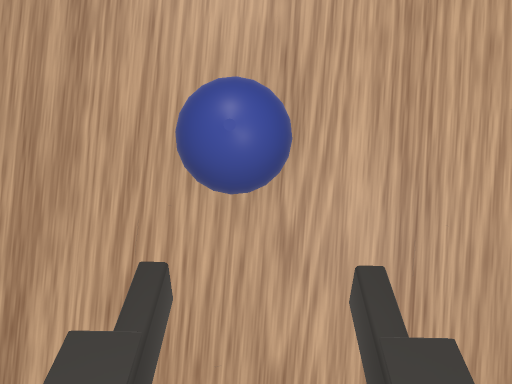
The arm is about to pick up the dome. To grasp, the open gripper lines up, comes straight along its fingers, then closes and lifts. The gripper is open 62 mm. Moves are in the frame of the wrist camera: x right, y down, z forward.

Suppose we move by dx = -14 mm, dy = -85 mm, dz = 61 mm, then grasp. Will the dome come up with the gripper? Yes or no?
No
